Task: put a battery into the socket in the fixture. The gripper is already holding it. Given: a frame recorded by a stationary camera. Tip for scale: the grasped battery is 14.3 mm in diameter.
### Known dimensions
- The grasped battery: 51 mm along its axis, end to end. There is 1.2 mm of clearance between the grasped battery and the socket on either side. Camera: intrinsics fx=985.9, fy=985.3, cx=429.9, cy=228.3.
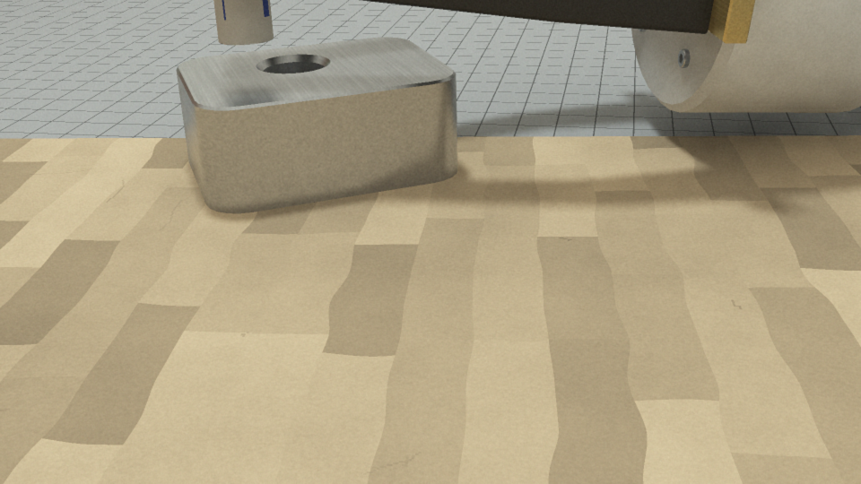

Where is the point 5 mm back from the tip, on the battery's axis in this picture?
(244, 22)
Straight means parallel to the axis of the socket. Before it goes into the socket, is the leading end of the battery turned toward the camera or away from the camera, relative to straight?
toward
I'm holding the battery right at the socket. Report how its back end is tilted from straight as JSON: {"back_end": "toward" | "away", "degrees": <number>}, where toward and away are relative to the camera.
{"back_end": "away", "degrees": 5}
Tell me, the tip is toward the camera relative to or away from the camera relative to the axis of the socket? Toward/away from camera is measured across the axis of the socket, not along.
toward
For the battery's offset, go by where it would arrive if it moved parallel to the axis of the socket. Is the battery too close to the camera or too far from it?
Too close
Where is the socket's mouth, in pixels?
(293, 63)
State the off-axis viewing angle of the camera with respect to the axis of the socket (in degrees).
76 deg
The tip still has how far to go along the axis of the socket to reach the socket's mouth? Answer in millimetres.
7.9 mm
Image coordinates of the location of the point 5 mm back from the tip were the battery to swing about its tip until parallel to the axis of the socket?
(244, 22)
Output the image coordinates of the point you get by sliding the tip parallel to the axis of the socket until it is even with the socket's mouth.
(249, 70)
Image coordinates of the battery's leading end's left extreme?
(218, 43)
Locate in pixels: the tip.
(246, 41)
